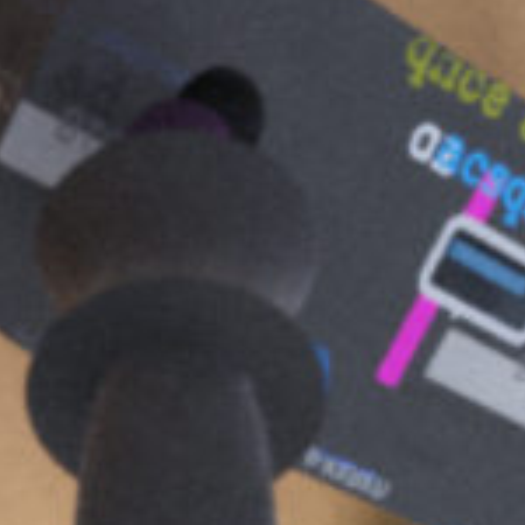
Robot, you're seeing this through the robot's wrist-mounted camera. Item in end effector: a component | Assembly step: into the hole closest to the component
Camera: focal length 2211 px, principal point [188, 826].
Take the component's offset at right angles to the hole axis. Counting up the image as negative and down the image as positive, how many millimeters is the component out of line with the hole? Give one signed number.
+2.5 mm
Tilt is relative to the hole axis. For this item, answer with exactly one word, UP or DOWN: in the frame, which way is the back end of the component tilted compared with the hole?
DOWN
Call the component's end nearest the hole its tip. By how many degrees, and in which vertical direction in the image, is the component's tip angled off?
31° up
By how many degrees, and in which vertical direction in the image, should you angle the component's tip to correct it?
31° down
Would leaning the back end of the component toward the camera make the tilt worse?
Yes
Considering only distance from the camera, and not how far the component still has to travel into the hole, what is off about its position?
It is too close to the camera
